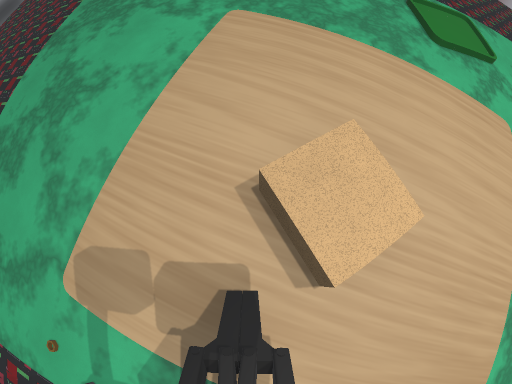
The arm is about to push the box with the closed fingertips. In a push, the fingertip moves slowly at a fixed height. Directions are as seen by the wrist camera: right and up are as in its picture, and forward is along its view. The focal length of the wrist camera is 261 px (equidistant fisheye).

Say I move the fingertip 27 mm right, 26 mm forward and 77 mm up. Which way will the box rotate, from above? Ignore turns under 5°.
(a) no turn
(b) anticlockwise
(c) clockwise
c
